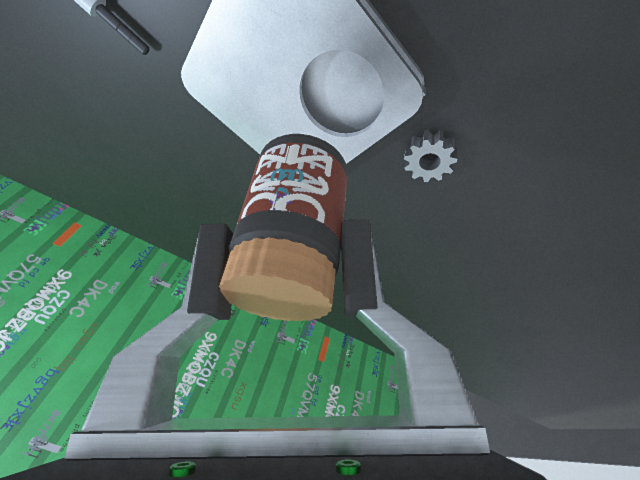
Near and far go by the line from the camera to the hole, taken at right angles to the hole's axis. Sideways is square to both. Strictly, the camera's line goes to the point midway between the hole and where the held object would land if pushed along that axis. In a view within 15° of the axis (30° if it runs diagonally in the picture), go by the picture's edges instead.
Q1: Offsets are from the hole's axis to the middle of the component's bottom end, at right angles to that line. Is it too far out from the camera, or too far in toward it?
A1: Too far out from the camera, 1.3 mm.

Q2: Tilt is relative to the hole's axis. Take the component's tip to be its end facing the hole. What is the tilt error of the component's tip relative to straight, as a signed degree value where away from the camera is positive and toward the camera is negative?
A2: -2°

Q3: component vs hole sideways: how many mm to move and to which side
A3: 0.9 mm, right

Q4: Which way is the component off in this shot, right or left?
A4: It's off to the left.

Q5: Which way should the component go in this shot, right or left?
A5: It should go right.

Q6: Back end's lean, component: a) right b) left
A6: a

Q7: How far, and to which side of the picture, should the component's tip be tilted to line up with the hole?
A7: 10° to the right
